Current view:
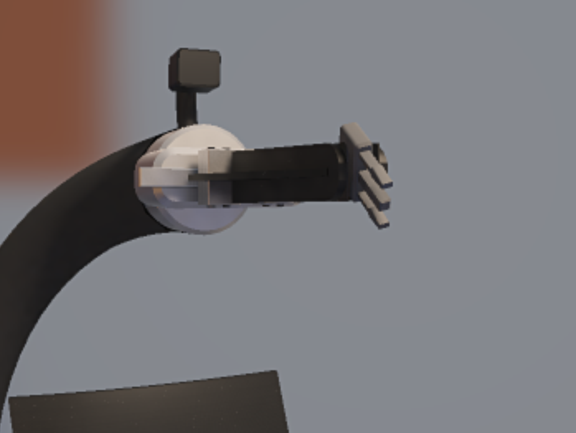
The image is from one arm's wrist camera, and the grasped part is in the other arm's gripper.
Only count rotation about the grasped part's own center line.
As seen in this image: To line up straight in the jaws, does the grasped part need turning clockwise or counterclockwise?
clockwise
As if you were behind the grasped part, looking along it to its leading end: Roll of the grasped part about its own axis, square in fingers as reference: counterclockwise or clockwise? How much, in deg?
18° clockwise
